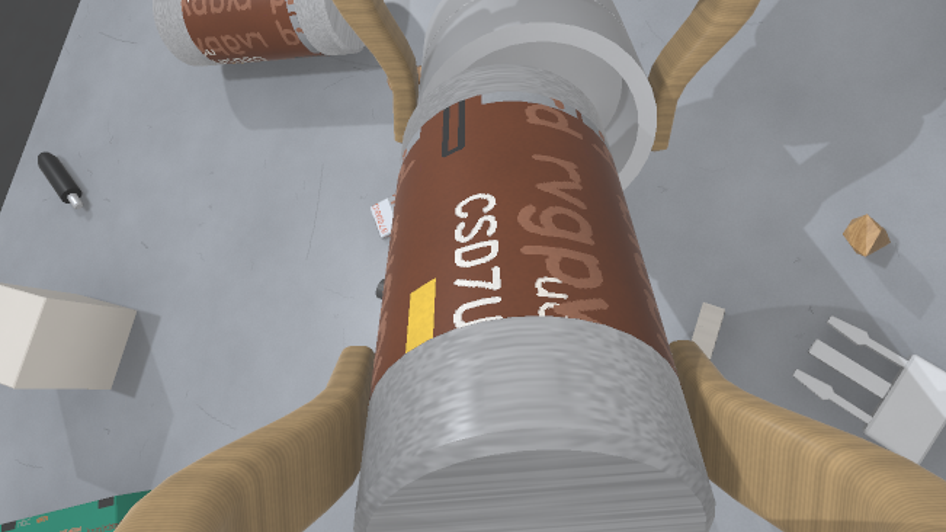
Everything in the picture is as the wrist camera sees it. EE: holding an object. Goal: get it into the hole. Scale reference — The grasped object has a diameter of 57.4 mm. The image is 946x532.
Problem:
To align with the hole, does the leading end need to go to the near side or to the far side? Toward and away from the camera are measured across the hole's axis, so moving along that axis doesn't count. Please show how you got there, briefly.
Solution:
Leading end at (503, 151), hole at (536, 135)
Gap along the axis ≈ 8.5 mm
Pushed straight in, it lands at (502, 134)
Its miss has a component of 4.7 px to the near side
Scale that way ≈ 2.84 px/mm
Offset = 4.7 / 2.84 = 1.7 mm
=> Far side
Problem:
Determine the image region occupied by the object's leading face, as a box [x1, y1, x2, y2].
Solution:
[409, 67, 596, 222]
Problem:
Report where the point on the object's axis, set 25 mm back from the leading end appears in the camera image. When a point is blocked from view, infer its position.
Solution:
(508, 207)
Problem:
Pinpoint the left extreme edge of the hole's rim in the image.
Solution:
(435, 147)
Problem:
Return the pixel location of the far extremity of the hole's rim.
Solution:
(543, 213)
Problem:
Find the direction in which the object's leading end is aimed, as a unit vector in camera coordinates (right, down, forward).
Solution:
[-0.03, -0.61, 0.79]
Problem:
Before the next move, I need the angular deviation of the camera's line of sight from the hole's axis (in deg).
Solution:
34
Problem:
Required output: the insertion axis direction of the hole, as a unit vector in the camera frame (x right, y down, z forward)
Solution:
[-0.03, -0.61, 0.79]
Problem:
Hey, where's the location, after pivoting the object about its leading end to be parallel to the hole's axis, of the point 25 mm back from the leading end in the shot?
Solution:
(508, 207)
